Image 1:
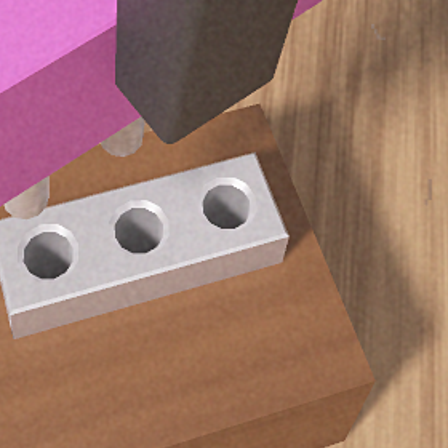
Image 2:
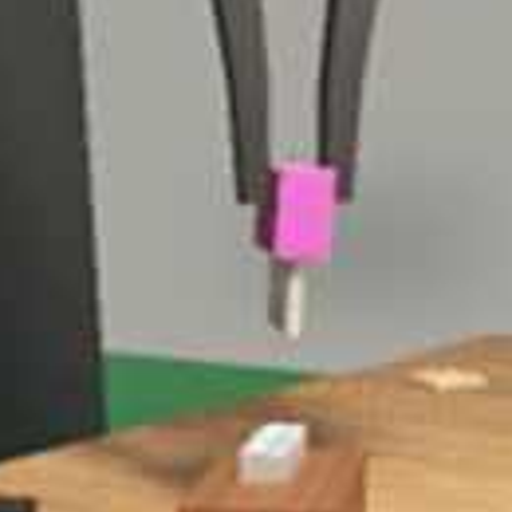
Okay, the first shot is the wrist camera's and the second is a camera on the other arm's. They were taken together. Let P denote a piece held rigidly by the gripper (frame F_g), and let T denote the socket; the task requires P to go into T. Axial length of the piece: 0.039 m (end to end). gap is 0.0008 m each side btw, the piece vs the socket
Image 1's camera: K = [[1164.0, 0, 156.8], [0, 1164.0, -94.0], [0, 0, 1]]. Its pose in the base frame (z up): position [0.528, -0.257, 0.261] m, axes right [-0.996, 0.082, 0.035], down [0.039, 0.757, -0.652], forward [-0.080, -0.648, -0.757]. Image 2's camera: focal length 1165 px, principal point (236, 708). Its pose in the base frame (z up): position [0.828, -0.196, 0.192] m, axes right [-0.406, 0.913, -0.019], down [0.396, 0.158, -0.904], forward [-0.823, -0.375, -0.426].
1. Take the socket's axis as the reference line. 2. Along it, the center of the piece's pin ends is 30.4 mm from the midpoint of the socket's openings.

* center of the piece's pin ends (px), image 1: (120, 135)
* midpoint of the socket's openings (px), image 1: (139, 228)
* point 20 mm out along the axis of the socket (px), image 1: (143, 151)
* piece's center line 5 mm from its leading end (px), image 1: (122, 114)
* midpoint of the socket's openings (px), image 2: (274, 437)
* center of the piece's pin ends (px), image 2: (282, 327)
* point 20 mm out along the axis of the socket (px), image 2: (274, 365)
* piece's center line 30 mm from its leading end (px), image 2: (291, 206)
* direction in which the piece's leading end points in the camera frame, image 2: [-0.06, 0.90, 0.43]
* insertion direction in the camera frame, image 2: [0.02, 0.90, 0.43]
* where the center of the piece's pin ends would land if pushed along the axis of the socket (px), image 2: (282, 440)
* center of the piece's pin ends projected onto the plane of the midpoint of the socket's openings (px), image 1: (118, 256)

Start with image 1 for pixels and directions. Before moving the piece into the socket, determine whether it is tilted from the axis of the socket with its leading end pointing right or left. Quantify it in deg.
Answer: left, 2°

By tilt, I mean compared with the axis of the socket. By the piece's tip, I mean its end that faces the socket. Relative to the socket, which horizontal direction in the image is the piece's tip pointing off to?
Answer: Left

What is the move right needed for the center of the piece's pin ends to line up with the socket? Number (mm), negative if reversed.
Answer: +2.5

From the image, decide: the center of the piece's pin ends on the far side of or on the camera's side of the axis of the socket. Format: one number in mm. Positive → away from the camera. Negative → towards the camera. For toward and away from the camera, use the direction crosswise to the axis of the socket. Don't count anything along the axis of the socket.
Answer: -4.0

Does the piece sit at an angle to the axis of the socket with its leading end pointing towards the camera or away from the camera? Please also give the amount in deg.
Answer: away, 4°

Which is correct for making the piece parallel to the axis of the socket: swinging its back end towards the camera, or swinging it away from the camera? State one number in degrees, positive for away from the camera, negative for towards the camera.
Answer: +4

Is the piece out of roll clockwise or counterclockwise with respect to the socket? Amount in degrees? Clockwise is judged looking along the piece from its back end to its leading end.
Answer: counterclockwise, 19°

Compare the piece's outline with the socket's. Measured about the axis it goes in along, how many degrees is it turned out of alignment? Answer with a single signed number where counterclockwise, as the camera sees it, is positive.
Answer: +19 degrees
